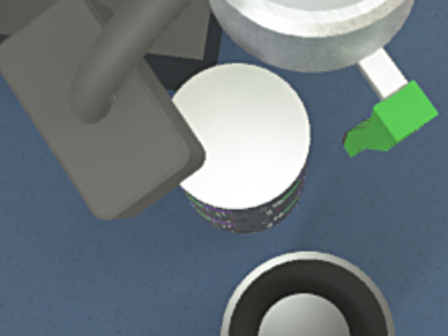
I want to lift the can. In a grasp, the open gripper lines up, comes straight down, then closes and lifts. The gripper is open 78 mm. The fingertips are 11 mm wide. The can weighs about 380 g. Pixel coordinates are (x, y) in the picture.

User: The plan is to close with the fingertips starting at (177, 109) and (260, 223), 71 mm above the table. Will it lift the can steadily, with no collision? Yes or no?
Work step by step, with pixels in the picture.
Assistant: Way in: clear.
The fingers overlap it by 39 mm from their tips.
Width at the pads: 71 mm
Once gripped, the pads press on it about 15° from head-on.
Weight: about 380 g
Center of mass: (240, 156), 14 mm horizontally from the middle of where it's gripped
The pads can hold that.
Answer: Yes
